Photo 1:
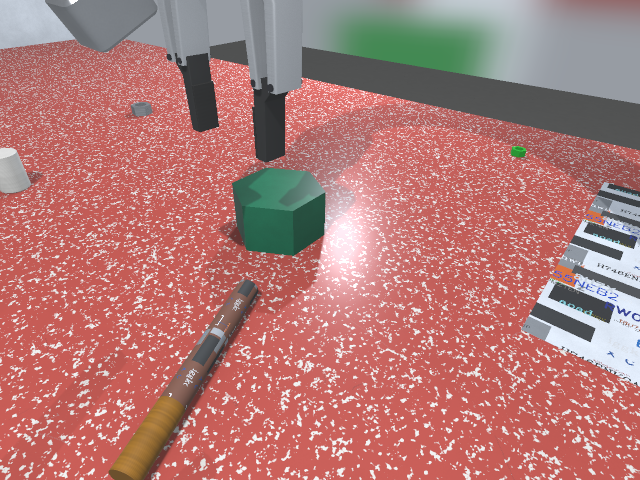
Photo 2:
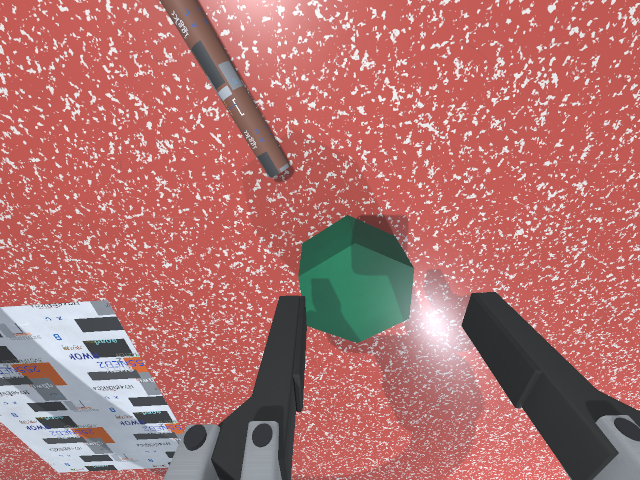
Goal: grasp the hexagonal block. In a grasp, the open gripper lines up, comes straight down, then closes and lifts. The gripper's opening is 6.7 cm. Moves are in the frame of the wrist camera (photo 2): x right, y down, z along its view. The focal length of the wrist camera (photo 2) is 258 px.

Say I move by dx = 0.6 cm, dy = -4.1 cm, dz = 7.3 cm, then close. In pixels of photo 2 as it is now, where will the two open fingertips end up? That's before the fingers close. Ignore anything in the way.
(320, 225) and (416, 223)

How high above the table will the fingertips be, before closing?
1.1 cm

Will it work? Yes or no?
No

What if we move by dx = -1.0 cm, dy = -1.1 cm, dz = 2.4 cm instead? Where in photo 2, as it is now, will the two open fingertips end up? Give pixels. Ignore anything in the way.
(288, 276) and (419, 274)

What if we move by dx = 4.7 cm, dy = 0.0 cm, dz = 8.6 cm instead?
(374, 280) and (463, 278)

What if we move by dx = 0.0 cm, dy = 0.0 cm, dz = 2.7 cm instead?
(308, 297) and (436, 295)

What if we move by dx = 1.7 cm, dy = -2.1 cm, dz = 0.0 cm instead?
(347, 261) and (506, 258)

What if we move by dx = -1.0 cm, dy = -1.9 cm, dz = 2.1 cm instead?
(287, 263) and (421, 260)

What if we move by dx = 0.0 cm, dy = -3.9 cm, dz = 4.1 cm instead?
(309, 225) and (425, 223)

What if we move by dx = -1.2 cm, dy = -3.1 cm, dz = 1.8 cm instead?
(284, 239) and (420, 236)
